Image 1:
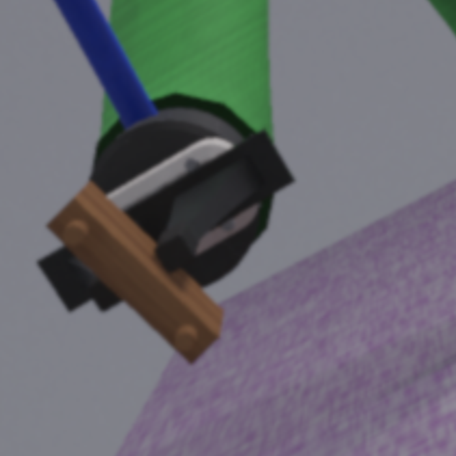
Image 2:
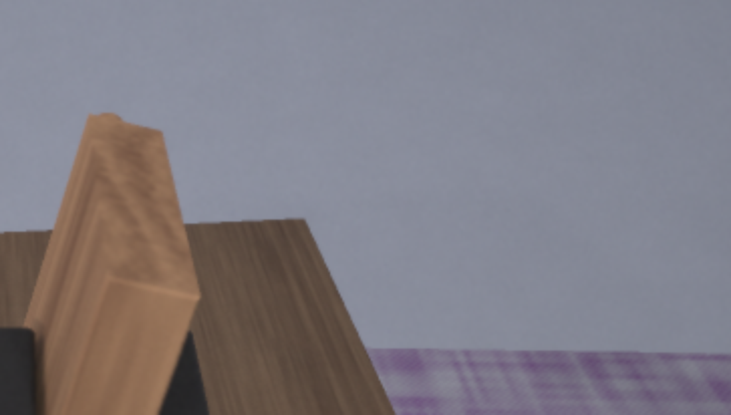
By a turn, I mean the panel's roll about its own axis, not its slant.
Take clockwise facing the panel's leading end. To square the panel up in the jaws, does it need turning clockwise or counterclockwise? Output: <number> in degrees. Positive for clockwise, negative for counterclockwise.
14
